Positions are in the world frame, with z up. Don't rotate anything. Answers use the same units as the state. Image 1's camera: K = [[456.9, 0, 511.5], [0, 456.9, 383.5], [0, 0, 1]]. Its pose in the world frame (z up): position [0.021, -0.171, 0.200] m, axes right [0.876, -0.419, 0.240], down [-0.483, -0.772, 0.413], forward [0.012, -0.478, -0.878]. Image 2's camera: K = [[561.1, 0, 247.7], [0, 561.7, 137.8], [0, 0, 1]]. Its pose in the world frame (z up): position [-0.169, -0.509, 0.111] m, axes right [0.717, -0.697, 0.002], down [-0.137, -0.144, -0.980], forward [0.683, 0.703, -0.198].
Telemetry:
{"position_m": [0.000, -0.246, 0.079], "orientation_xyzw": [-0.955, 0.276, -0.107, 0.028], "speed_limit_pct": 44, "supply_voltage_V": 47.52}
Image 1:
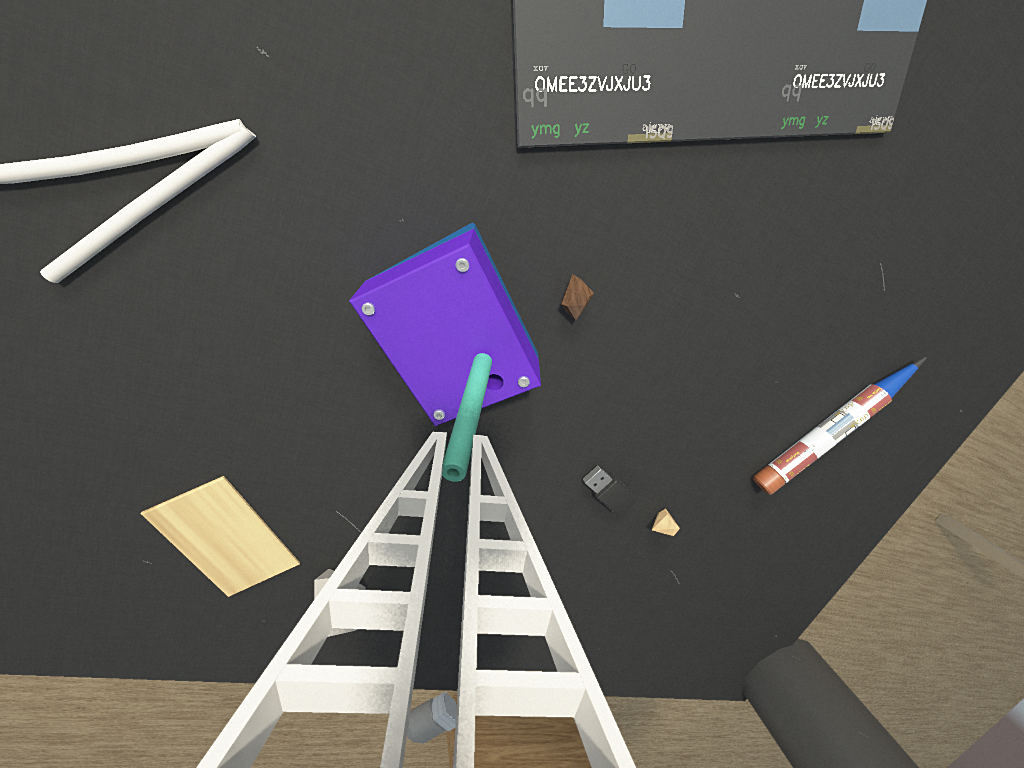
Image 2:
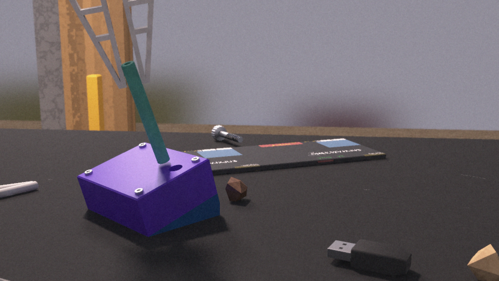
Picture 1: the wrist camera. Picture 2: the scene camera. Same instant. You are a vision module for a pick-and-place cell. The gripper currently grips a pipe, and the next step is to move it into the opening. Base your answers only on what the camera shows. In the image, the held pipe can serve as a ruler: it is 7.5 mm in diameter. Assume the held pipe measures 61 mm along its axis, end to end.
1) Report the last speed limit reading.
44%
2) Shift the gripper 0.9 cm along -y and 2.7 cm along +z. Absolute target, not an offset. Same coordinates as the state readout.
[0.000, -0.255, 0.106]
